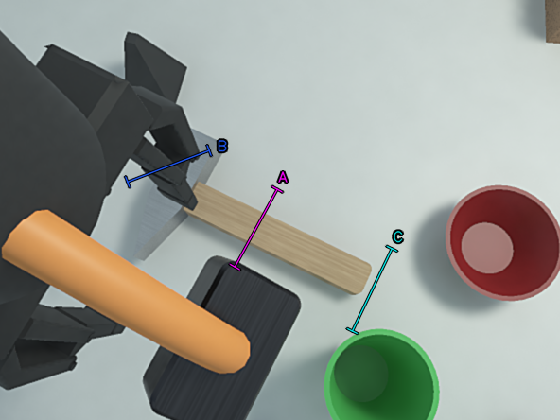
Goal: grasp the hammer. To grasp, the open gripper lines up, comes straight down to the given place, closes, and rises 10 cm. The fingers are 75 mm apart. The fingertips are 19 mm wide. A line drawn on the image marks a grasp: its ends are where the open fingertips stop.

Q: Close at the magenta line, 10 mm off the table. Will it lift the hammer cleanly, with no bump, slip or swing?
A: No.
